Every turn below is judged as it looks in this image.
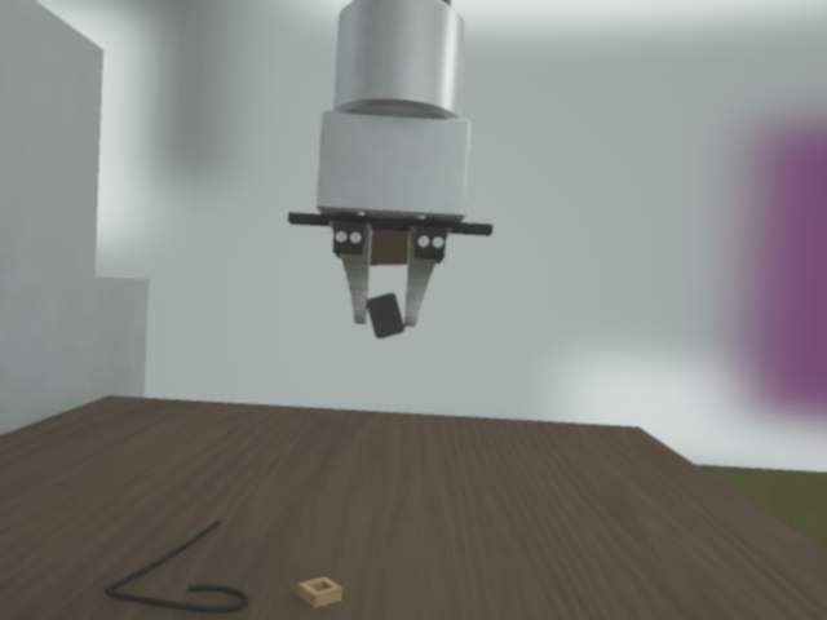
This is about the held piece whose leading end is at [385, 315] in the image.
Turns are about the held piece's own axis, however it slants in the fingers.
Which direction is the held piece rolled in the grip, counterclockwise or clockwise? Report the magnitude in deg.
19 deg counterclockwise
